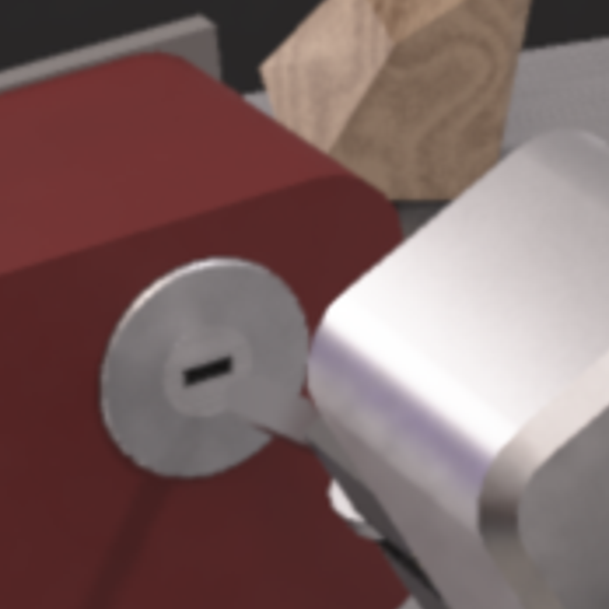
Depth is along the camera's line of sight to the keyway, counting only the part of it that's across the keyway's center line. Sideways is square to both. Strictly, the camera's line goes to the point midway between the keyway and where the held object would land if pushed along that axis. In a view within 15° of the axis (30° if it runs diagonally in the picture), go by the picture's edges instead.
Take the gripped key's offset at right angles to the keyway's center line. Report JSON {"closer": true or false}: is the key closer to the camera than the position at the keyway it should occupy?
{"closer": false}
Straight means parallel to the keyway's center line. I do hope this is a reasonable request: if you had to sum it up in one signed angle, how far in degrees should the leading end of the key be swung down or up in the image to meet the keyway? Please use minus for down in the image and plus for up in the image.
+9°
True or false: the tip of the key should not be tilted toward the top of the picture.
False
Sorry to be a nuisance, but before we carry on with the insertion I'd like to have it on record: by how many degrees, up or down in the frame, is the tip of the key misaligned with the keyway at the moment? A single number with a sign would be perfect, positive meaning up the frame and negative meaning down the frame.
-9°
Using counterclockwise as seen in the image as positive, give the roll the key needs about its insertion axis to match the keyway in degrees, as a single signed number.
-25
